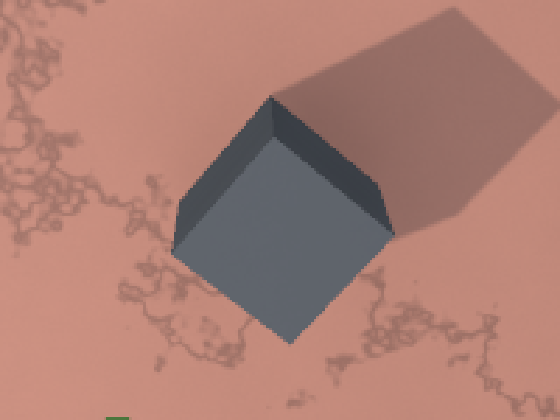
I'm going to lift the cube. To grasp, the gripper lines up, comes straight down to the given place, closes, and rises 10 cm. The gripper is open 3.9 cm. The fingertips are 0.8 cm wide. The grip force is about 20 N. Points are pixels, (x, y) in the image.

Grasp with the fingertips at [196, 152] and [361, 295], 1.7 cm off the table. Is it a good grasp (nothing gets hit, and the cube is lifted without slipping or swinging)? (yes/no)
yes
